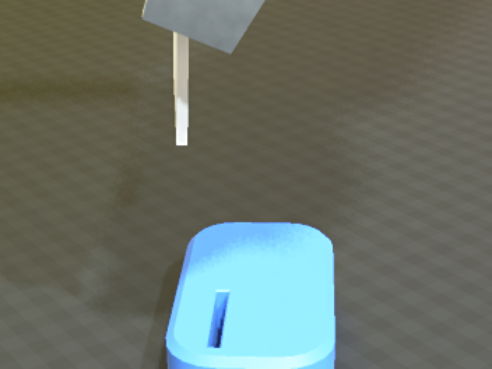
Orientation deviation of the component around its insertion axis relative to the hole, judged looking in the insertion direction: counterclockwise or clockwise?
counterclockwise

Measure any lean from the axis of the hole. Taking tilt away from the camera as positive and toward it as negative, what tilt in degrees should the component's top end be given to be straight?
+21°

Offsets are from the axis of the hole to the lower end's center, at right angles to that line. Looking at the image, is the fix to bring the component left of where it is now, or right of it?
The fix is to bring it right.

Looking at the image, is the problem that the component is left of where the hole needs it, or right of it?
It's left of it.

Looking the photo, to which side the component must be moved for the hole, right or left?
Right

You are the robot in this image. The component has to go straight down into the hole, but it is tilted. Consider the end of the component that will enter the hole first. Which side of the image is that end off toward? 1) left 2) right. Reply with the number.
1
